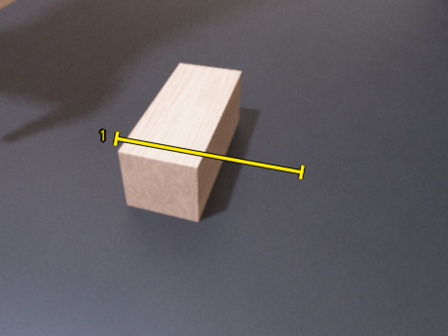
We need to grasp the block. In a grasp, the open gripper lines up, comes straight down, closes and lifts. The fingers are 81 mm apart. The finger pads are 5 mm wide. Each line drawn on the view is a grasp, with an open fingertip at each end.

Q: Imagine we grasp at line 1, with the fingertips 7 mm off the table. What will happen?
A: It's held firmly, and lifts cleanly.
